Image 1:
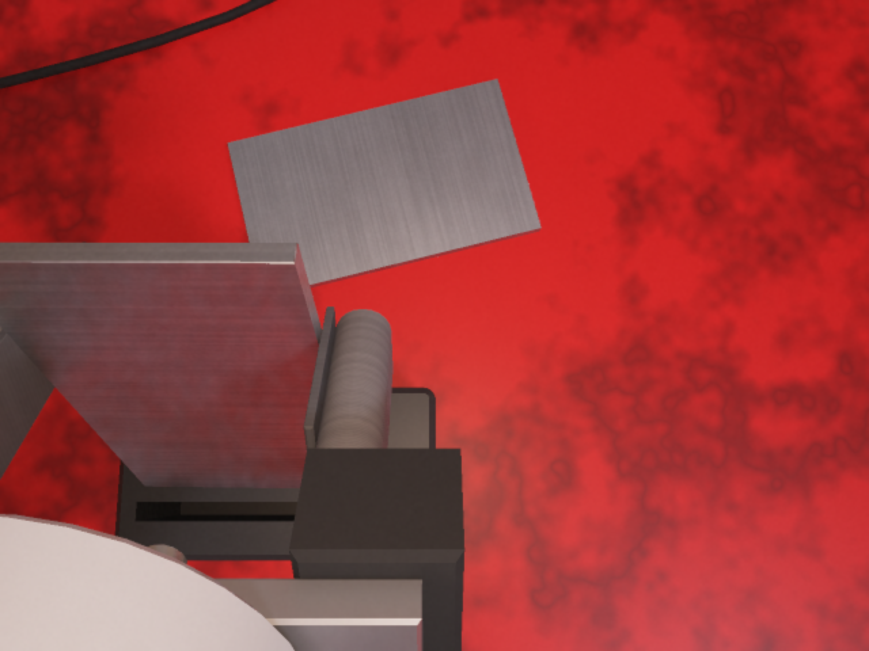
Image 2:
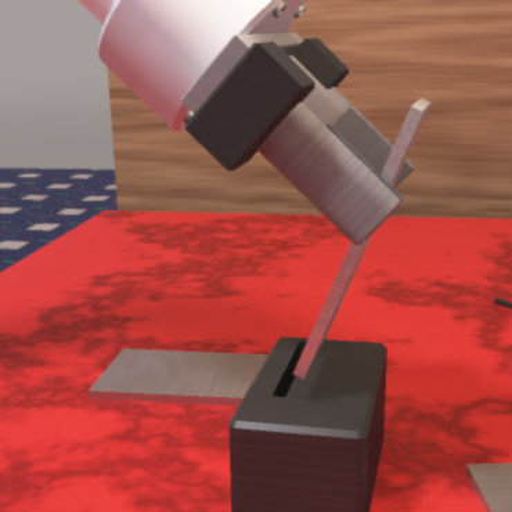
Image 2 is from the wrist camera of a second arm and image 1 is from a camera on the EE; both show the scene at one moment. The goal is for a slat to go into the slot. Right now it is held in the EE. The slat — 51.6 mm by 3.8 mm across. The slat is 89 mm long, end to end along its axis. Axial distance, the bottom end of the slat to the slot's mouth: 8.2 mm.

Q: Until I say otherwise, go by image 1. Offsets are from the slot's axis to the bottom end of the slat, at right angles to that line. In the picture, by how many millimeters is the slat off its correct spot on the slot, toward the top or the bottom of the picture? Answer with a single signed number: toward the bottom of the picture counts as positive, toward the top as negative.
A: -7 mm
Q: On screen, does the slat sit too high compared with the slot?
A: Yes
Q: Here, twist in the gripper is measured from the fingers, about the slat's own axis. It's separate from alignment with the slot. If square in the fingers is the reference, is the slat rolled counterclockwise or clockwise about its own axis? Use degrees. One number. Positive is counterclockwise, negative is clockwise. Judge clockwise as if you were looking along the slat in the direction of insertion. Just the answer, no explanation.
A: -1.4
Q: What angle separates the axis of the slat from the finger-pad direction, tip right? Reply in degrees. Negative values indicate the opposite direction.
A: 1.6
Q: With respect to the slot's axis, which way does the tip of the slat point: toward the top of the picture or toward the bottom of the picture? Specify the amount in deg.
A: Down, 21.8°
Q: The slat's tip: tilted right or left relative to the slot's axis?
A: Right
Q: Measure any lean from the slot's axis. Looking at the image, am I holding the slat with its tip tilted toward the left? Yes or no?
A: No
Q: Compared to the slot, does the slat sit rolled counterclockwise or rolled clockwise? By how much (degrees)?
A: Clockwise, 1.1°
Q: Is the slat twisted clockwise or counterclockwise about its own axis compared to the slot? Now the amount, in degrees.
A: Clockwise, 1.1°
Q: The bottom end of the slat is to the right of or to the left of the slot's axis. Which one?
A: Right
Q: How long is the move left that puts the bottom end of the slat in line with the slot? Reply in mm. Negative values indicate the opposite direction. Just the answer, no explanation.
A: 4
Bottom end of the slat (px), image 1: [253, 480]
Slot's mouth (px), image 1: [242, 511]
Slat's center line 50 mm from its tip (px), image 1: [194, 380]
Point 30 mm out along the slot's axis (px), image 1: [208, 517]
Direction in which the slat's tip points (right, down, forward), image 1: [0.03, 0.54, 0.84]
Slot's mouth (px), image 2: [293, 366]
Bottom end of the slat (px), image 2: [312, 351]
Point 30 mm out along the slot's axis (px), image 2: [293, 285]
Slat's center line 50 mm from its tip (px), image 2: [371, 219]
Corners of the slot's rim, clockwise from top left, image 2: [299, 341], [311, 341], [285, 397], [271, 396]
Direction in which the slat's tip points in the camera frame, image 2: [-0.36, 0.86, 0.37]
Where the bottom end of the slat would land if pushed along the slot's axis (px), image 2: [312, 373]
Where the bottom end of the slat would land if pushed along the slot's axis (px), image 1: [261, 480]
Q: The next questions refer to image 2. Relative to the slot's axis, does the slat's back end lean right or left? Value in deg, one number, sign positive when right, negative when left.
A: 21.8
